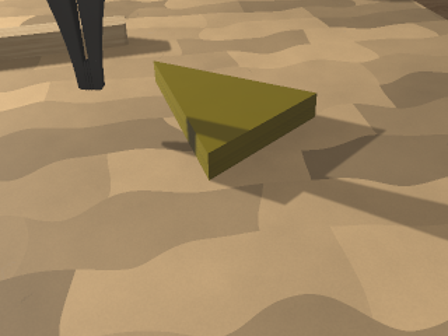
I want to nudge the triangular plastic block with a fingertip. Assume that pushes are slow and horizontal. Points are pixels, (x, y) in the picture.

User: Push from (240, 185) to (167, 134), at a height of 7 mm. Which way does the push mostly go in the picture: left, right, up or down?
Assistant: left

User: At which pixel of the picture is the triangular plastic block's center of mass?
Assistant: (222, 108)

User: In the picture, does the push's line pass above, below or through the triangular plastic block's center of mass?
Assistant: Below it

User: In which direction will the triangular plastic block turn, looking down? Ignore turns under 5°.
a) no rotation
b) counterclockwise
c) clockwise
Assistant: c
